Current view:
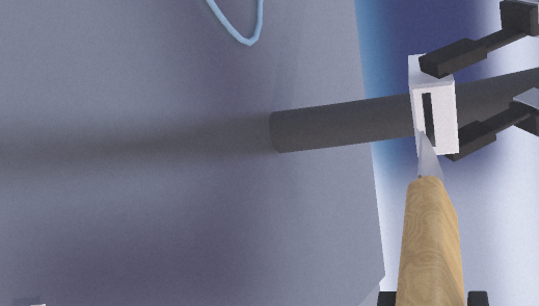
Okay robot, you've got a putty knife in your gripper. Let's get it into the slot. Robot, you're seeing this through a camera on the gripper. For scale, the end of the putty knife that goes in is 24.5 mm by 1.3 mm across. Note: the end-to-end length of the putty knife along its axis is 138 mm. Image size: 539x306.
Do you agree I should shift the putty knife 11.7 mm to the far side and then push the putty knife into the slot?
No. That move goes the wrong way. Swing the putty knife's back end 2° right and 6° to the far side, pivoting on its tip. Turn it 18° clockwise, as seen from its back end. Shift the putty knife 11.7 mm to the near side. Then slide it straight in.
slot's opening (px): (428, 120)
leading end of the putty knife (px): (432, 148)
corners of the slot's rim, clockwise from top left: (421, 93), (430, 92), (436, 146), (427, 147)
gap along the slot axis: 5.2 mm
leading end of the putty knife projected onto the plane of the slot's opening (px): (431, 143)
